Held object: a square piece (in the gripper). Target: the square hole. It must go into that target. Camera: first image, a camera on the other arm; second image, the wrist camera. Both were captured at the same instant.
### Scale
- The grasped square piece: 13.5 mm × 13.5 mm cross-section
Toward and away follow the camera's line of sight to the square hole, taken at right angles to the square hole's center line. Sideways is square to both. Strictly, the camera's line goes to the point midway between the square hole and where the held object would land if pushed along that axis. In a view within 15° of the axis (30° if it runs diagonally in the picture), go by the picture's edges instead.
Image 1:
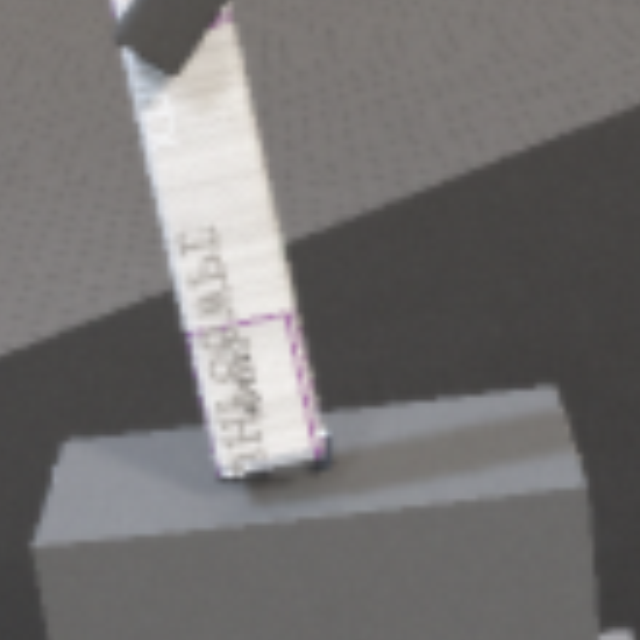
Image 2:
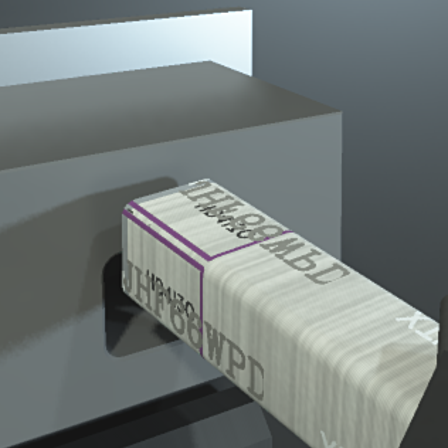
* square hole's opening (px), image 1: x=276, y=456
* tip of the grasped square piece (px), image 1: x=271, y=453
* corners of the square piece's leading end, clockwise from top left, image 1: x=219, y=451, x=323, y=429, x=326, y=455, x=217, y=478
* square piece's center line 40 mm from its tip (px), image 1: x=202, y=140
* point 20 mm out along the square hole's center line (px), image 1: x=256, y=309
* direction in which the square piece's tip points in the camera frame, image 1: [0.22, 0.97, 0.12]
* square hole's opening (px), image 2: x=158, y=297
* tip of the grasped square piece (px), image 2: x=170, y=236
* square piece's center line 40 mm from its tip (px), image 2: x=369, y=380
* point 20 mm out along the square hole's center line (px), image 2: x=230, y=353
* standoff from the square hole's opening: 4 mm
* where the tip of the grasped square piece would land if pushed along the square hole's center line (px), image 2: x=156, y=227
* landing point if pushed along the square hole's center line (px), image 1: x=276, y=484
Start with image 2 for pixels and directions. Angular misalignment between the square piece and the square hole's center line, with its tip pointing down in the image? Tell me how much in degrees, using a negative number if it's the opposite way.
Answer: -1
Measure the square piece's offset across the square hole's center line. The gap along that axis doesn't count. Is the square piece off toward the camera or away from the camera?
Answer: toward the camera
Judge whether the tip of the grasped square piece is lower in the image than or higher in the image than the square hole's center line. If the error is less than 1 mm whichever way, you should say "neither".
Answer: higher
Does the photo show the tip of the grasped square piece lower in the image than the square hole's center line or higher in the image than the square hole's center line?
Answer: higher
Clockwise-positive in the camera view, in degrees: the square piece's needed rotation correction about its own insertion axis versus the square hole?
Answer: 2°
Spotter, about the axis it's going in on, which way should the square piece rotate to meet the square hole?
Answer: Clockwise
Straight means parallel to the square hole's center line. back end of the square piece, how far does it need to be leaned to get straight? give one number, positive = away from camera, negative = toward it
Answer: -8°
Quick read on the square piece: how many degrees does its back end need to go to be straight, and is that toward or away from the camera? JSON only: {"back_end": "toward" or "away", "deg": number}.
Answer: {"back_end": "toward", "deg": 8}
